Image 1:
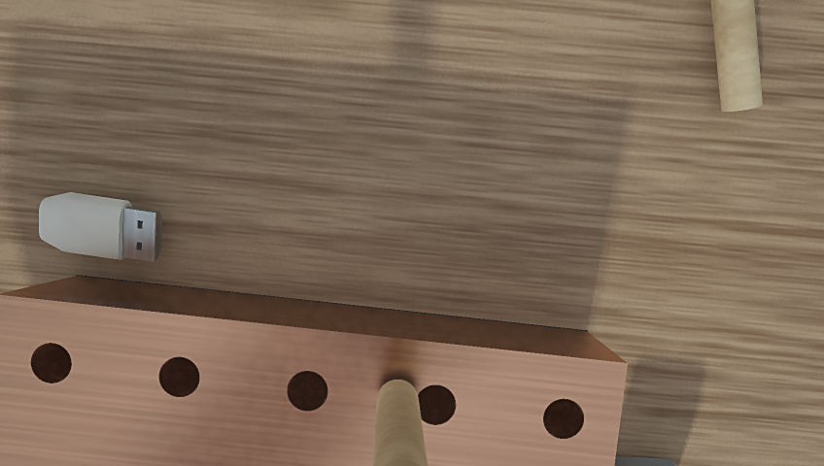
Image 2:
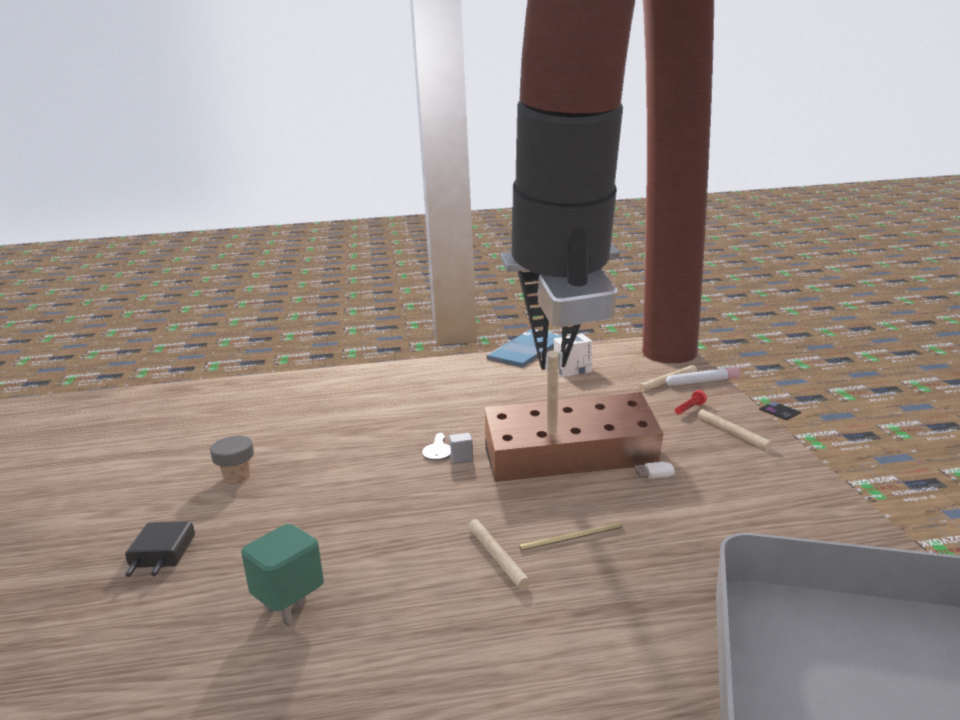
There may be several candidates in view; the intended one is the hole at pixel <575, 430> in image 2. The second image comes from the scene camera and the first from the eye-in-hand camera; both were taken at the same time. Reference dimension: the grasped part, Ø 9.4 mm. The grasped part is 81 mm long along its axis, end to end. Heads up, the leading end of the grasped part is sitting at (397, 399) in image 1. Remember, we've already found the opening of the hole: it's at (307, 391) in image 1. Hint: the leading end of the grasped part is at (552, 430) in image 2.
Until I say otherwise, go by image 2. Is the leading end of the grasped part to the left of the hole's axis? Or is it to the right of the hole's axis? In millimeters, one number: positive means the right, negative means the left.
-20
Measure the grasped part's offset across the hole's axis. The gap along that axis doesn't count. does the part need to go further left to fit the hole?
no
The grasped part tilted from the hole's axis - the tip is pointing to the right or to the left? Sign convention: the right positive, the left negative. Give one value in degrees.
+2
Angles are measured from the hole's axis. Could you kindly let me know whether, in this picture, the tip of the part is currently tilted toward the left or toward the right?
The tip is tilted toward the right.
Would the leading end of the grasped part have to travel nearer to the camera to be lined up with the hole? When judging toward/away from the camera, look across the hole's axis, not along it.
No
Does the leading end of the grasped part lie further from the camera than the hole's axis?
No
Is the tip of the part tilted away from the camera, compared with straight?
Yes
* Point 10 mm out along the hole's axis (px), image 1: (299, 404)
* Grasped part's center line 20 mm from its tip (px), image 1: (398, 430)
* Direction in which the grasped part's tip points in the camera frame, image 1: [-0.03, -0.04, 1.00]
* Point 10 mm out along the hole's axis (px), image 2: (576, 421)
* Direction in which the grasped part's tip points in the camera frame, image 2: [0.05, 0.82, 0.57]
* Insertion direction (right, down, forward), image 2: [0.02, 0.83, 0.55]
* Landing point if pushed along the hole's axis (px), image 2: (552, 434)
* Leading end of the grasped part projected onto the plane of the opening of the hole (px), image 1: (398, 394)
